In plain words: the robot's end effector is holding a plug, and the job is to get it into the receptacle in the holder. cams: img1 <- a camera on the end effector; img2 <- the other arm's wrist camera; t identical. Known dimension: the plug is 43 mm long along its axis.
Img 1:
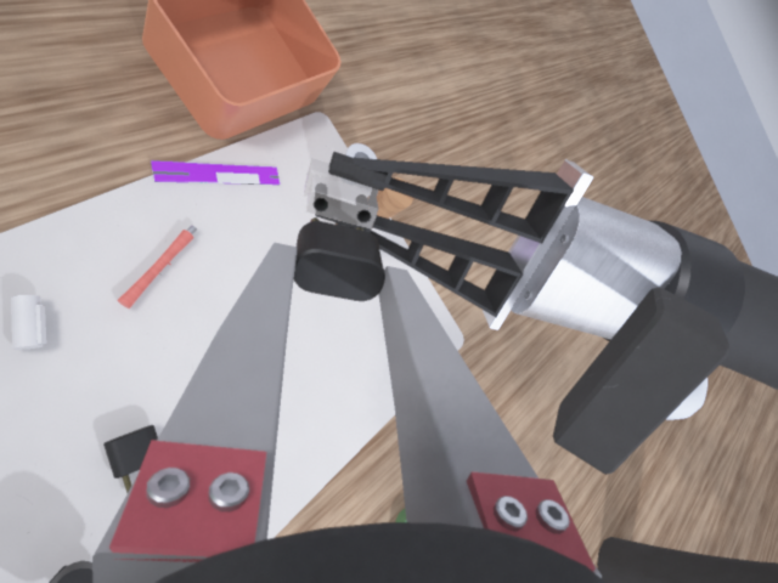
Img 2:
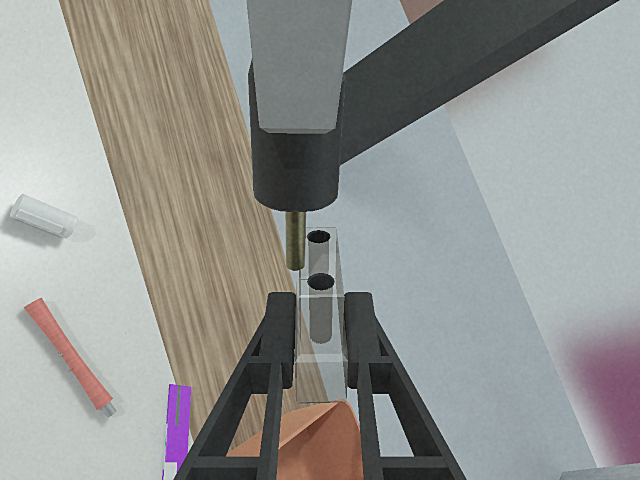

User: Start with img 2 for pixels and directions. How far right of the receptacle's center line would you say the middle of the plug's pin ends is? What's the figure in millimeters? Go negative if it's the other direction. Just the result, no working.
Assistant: -6.2
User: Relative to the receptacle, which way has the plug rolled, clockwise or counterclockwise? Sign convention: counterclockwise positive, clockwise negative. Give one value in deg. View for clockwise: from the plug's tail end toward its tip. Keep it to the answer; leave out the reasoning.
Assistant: 2.2
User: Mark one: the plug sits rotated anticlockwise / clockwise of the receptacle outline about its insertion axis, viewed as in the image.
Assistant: anticlockwise
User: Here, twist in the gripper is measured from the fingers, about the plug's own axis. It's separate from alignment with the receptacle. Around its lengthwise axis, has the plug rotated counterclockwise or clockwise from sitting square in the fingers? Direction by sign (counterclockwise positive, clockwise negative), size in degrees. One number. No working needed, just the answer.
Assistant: 0.0
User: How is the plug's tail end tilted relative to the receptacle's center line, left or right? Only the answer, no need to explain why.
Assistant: right
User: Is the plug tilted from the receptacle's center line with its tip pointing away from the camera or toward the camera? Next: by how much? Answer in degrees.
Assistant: toward, 0.5°
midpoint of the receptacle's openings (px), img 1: (342, 210)
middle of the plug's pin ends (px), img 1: (337, 226)
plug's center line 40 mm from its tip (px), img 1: (339, 273)
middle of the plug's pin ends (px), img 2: (294, 243)
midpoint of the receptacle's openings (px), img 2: (319, 257)
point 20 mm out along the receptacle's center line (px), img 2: (319, 185)
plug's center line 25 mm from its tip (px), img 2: (295, 146)
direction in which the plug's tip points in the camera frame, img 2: [-0.04, 0.84, 0.55]
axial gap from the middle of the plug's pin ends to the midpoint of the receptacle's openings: 3.8 mm
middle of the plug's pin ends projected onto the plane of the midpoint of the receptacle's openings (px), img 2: (294, 256)
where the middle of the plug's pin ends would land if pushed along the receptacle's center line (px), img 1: (337, 222)
